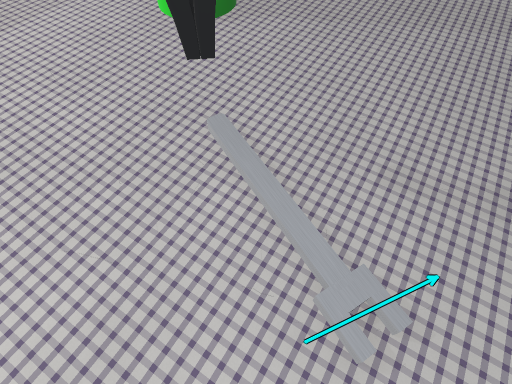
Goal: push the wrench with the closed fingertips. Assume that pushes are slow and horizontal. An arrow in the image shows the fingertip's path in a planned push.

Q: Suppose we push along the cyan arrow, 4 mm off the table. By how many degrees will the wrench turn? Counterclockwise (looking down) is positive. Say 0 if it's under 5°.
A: 35
